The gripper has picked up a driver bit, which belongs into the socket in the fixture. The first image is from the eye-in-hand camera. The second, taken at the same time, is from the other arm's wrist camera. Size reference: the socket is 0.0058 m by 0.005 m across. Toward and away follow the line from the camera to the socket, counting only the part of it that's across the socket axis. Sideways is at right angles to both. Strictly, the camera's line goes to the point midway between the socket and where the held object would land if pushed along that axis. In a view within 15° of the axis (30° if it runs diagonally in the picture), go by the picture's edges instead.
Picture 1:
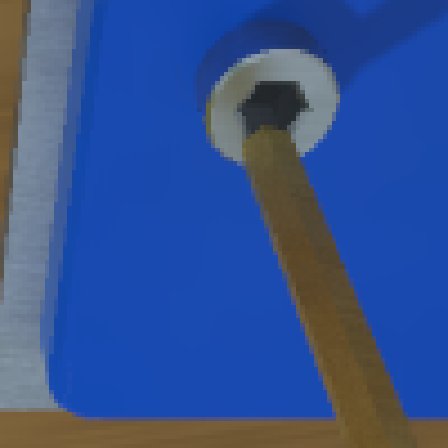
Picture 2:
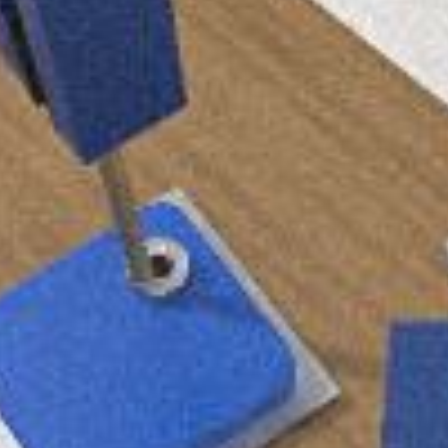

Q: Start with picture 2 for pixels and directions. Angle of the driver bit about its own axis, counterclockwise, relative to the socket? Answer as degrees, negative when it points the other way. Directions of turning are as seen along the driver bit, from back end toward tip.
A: -15

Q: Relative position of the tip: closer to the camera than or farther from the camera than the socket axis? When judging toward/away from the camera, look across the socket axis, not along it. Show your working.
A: Picture 2: tip at (141, 273), socket at (157, 264)
Picture 1: tip at (265, 147), socket at (272, 112)
Let g be the gap along the axis, d the offset away from picture 2's camera, and s the offset to the right in picture 2
s ≈ -3.3 mm
In picture 2 it looks -1.0 mm out along the axis: 0.49 g + 0.87 d + 0.01 s = -1.0
In picture 1 it looks 2.7 mm out along the axis: 0.52 g - 0.64 d - 0.57 s = 2.7
Solving: g = 0.1 mm, d = -1.2 mm
Answer: Closer
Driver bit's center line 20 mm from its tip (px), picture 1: (312, 268)
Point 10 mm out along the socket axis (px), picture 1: (295, 169)
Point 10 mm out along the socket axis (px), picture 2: (150, 237)
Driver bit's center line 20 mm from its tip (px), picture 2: (126, 219)
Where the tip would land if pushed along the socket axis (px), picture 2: (141, 273)
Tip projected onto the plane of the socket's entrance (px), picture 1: (265, 147)
